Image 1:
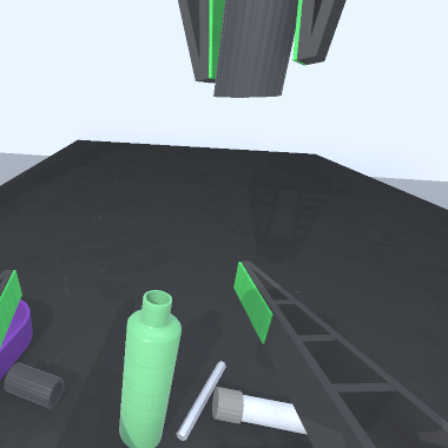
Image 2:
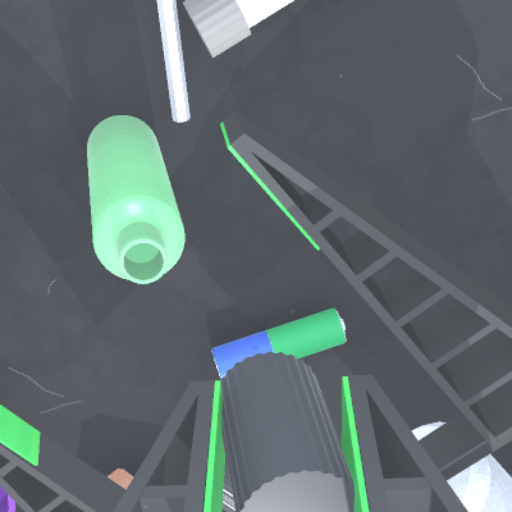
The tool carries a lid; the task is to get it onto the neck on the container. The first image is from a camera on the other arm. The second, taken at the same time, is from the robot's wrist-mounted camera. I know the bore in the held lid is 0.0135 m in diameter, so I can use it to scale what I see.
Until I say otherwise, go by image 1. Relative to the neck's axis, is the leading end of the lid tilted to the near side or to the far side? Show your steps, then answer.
If it were straight, the lid would be seen about 90° from end-on
It's seen about 88° from end-on
Its back end leans 90 - 88 = 2° to the near side, so its leading end points to the far side
Answer: far side

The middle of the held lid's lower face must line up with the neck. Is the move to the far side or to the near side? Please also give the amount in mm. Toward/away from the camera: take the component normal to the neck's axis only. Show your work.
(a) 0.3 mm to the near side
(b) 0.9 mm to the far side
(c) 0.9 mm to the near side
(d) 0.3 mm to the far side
Image 1: leading end at (246, 95), neck at (157, 297)
Image 2: leading end at (267, 395), neck at (143, 261)
Let g be the gap along the axis, d the offset away from image 1's camera, and s the offset to the right in image 1
s ≈ 17.4 mm
In image 1 it looks 60.0 mm out along the axis: 0.83 g + 0.55 d - 0.04 s = 60.0
In image 2 it looks 25.8 mm out along the axis: 0.41 g - 0.86 d - 0.3 s = 25.8
Solving: g = 73.7 mm, d = -0.9 mm
Answer: b

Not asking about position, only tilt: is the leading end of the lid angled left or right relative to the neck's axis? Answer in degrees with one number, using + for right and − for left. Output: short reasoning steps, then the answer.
Leading end at (246, 95)
20 mm back along its center line: (261, 4)
If it were straight, that would be at (266, 4)
The difference has a component of 4.8 px left
At about 4.24 px/mm, that's 4.8 / 4.24 = 1.1 mm
Its back end leans asin(1.1 / 20) = 3° that way, so its leading end points right
Answer: 3
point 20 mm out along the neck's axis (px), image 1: (163, 254)
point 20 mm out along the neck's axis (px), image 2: (150, 297)
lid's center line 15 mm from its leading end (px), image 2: (282, 450)
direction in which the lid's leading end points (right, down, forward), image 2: [-0.14, -0.59, 0.79]
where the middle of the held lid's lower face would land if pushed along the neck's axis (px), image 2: (208, 233)
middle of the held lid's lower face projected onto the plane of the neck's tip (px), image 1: (200, 307)

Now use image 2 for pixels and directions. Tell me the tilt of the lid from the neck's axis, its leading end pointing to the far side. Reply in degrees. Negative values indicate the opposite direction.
-3

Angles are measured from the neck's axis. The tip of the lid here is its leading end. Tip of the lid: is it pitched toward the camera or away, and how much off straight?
Toward, 3°
